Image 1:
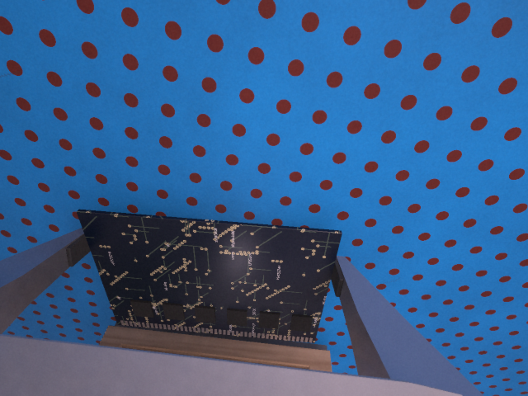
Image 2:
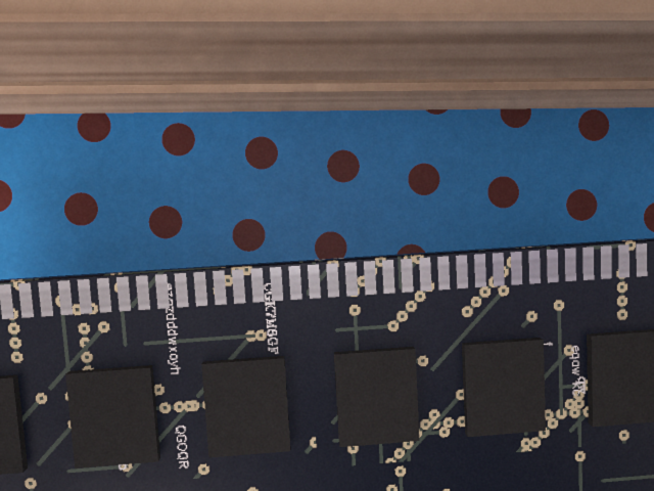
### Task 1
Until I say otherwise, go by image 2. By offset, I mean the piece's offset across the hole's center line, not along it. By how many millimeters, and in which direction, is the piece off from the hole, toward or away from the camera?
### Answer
4.2 mm away from the camera
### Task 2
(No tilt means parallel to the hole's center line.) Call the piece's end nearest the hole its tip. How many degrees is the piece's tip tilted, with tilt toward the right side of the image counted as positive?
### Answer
-2°
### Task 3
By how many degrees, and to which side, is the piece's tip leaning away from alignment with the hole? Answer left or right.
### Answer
2 degrees, left
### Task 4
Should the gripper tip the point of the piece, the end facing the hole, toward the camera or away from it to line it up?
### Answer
Away from it
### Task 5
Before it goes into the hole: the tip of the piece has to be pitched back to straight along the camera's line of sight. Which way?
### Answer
Away from the lens
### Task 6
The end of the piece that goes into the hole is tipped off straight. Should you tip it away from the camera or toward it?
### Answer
away
